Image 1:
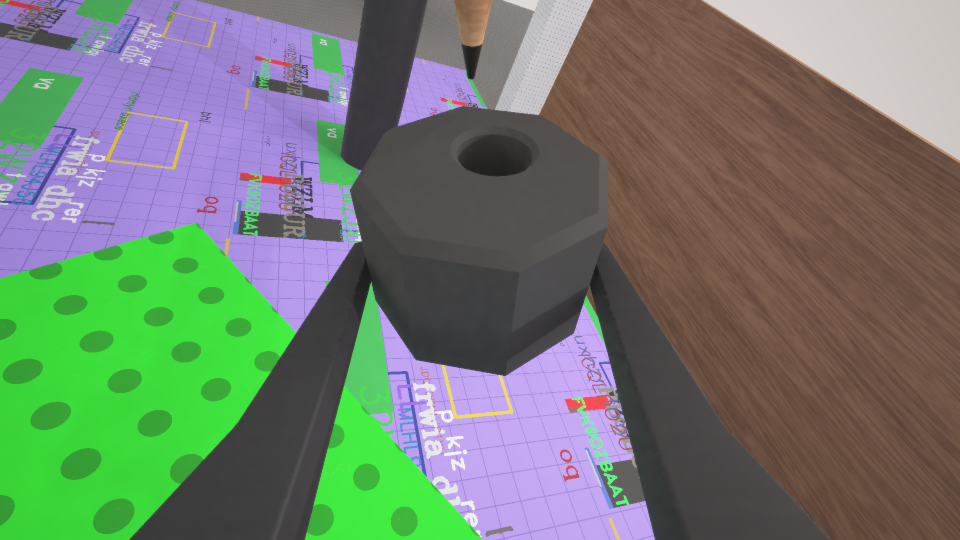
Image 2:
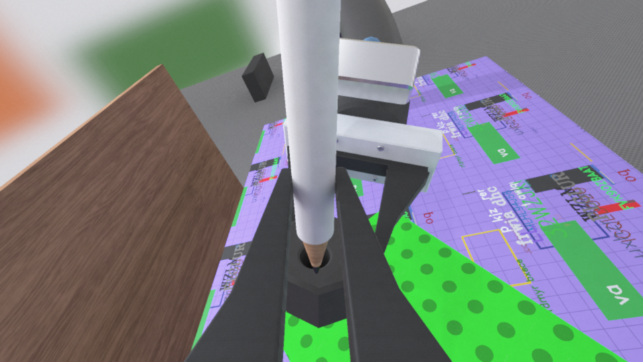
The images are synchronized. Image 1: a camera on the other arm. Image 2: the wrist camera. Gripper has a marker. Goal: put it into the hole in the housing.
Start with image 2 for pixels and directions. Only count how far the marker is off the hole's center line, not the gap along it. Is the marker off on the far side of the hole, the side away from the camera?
No
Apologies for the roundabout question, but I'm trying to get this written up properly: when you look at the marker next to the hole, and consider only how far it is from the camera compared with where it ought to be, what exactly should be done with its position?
Move it farther from the camera
